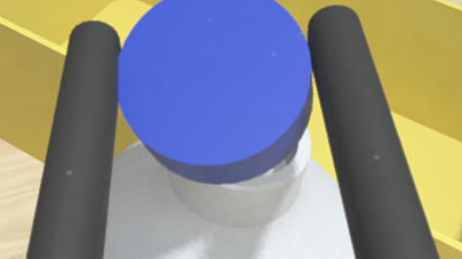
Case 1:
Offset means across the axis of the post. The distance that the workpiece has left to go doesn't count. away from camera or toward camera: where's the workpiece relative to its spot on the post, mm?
toward camera, 6.8 mm
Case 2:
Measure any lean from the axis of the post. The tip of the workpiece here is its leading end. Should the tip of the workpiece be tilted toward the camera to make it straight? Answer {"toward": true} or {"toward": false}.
{"toward": true}
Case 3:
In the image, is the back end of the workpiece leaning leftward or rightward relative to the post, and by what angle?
Leftward, 11°
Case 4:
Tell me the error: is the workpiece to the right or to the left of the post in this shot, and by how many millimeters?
To the left, 5.3 millimeters
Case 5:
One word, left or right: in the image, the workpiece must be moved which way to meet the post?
right
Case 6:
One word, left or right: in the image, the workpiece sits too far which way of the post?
left
